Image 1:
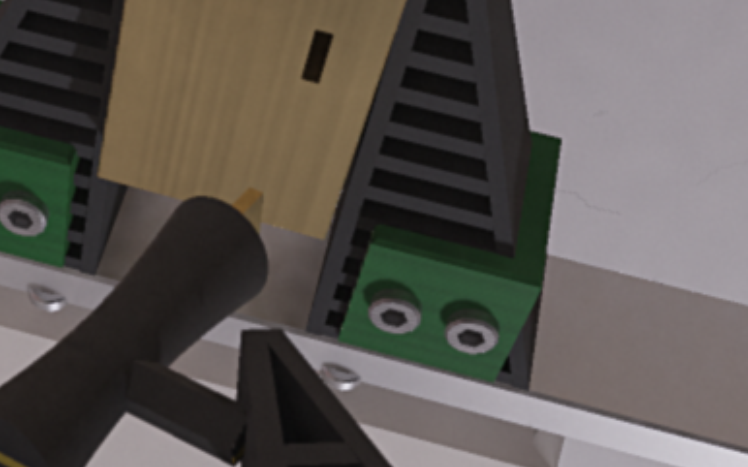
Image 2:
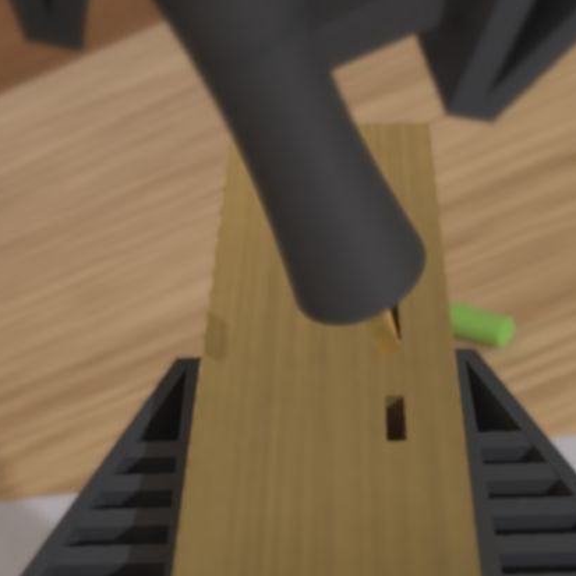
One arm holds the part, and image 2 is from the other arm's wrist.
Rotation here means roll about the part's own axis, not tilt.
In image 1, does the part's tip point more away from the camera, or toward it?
away
